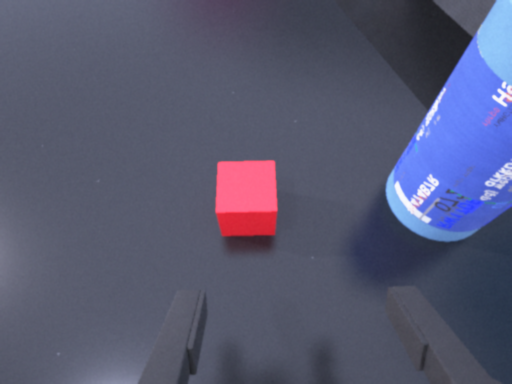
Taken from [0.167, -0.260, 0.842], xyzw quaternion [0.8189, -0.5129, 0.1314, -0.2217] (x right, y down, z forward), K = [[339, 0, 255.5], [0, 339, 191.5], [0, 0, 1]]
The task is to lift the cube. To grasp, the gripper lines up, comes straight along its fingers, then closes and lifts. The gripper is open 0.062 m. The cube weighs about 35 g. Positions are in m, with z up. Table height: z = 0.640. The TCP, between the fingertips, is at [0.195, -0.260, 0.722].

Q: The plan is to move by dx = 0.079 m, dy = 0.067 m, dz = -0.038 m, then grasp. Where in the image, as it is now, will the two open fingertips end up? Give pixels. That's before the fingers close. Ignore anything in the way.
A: [185, 141] and [290, 139]

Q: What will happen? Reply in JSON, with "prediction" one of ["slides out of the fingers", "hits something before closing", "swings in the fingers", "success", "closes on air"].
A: {"prediction": "closes on air"}

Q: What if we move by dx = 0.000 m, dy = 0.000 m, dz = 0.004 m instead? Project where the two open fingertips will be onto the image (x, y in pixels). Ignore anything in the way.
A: [205, 299] and [390, 295]

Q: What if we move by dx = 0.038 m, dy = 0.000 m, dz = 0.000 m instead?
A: [255, 213] and [411, 210]

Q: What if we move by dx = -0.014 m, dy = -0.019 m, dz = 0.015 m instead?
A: [233, 369] and [457, 365]

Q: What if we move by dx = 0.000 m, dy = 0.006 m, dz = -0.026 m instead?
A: [201, 308] and [350, 305]

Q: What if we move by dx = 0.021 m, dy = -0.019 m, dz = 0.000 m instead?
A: [280, 270] and [452, 267]

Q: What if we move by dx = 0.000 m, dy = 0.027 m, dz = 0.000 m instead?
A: [142, 268] and [312, 265]

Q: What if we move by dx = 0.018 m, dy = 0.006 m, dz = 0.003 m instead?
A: [215, 248] and [385, 245]
